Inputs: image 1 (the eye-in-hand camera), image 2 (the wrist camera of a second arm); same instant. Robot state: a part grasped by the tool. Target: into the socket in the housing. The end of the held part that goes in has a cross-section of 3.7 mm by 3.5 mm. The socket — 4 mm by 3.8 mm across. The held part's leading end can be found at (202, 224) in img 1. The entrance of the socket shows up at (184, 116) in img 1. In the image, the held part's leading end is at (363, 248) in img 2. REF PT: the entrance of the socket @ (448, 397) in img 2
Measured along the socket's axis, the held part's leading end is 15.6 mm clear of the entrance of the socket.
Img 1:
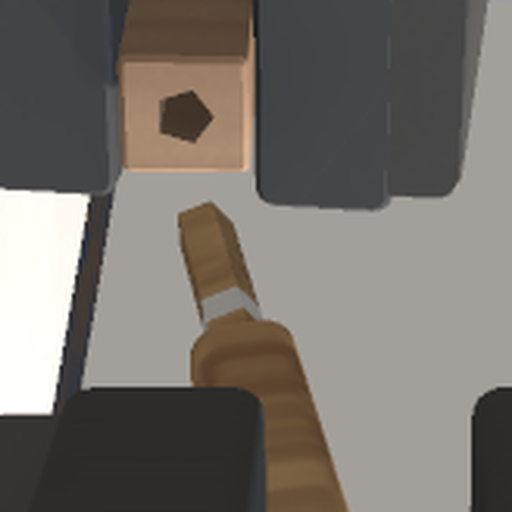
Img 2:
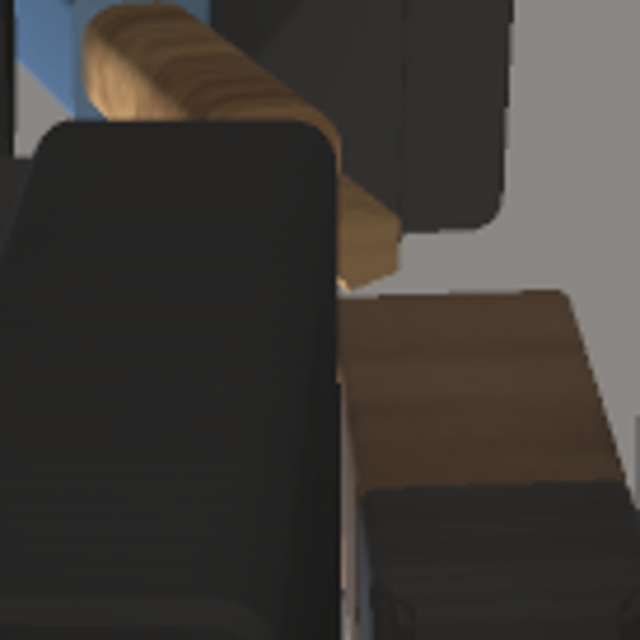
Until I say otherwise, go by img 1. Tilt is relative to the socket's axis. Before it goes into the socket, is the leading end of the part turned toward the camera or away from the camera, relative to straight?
toward
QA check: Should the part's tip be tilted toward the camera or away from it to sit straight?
The tip should be tilted 5° away from the camera.
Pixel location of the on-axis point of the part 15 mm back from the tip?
(244, 367)
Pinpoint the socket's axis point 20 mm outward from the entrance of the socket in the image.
(164, 256)
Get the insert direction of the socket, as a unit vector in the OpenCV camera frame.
[0.01, -0.57, 0.82]
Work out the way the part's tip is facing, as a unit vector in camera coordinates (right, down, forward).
[-0.20, -0.66, 0.73]
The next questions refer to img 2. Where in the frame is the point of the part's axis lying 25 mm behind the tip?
(217, 123)
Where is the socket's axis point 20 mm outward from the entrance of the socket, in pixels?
(406, 207)
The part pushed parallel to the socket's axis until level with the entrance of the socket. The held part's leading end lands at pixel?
(392, 402)
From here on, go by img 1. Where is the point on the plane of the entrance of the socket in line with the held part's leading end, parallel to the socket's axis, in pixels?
(214, 118)
